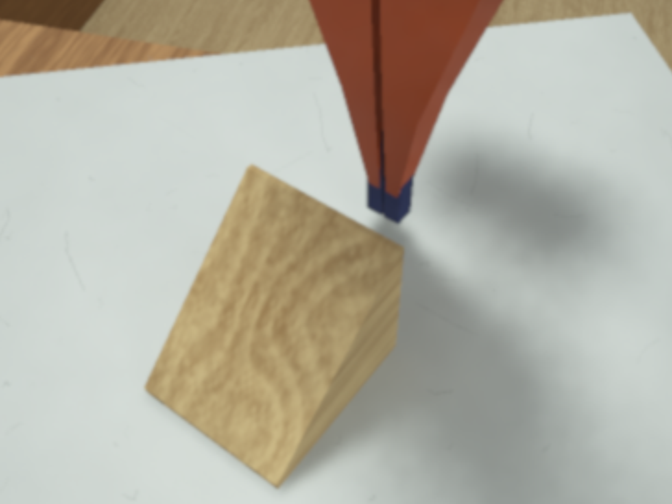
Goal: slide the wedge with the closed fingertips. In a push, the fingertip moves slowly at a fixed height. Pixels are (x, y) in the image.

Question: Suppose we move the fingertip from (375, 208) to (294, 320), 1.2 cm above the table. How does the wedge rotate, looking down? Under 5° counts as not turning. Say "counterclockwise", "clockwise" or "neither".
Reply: neither
